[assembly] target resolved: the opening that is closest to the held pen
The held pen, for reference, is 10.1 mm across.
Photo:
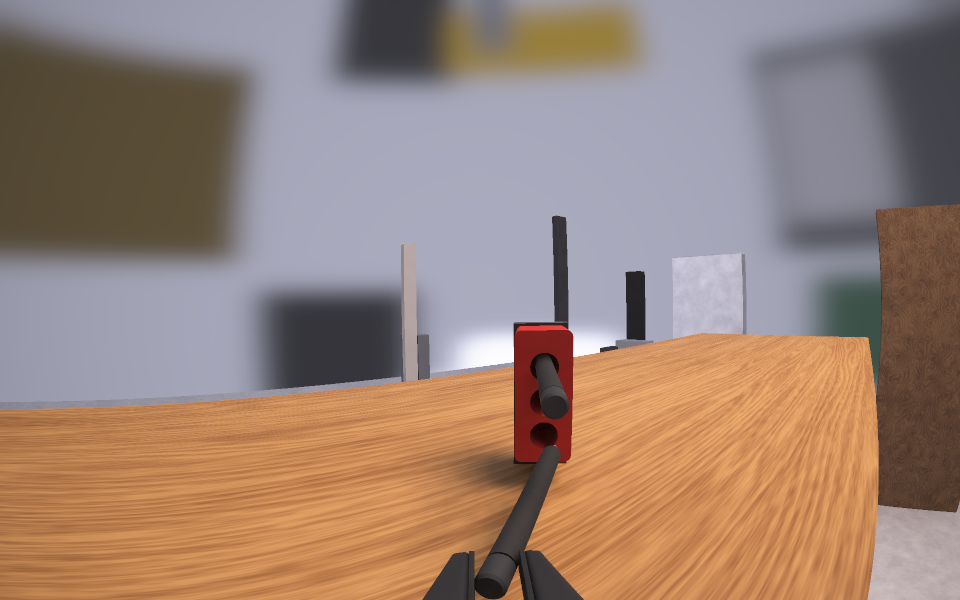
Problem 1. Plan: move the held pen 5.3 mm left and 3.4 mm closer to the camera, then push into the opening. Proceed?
No. Tilt the held pen's tail end 11 degrees right, pivoting on its leading end. Then make that move, and push it straight in.
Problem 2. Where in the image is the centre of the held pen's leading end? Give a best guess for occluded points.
(555, 445)
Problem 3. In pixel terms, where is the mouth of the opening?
(543, 435)
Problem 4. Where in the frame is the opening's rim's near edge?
(541, 422)
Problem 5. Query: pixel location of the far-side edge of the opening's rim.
(545, 448)
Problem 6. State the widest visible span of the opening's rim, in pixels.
28 px
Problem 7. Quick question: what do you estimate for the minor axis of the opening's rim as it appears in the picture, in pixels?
26 px
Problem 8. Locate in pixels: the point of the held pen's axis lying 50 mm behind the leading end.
(539, 482)
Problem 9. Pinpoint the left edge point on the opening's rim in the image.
(529, 437)
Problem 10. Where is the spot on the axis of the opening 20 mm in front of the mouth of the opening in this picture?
(545, 447)
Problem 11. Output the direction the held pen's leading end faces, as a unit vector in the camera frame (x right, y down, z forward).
[0.31, -0.02, 0.95]
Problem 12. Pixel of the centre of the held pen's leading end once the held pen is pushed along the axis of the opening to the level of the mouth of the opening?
(553, 439)
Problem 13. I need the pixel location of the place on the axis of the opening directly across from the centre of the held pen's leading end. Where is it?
(544, 441)
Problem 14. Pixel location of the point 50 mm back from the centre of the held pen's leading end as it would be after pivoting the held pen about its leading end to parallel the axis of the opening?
(561, 482)
